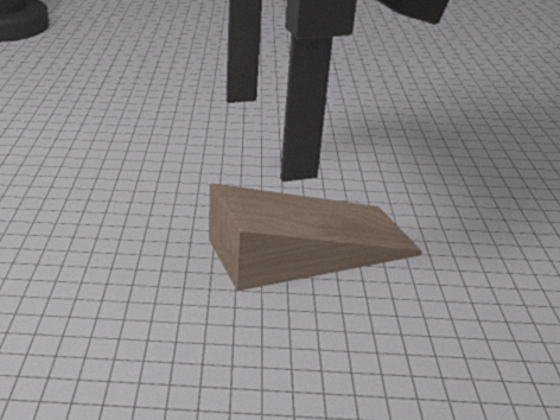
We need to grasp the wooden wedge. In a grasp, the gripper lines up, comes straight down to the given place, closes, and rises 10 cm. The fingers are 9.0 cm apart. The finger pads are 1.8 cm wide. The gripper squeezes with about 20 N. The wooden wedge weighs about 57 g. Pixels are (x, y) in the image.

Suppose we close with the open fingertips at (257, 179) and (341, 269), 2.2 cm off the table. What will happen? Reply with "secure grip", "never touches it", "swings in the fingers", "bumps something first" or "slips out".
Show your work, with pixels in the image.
Way in: clear.
The fingers overlap it by 0.5 cm from their tips.
Width at the pads: 4.7 cm
Once gripped, the pads press on it about 10° from head-on.
Weight: about 57 g
Center of mass: (290, 233), 0.1 cm horizontally from the middle of where it's gripped
The pads can hold that.
Answer: secure grip
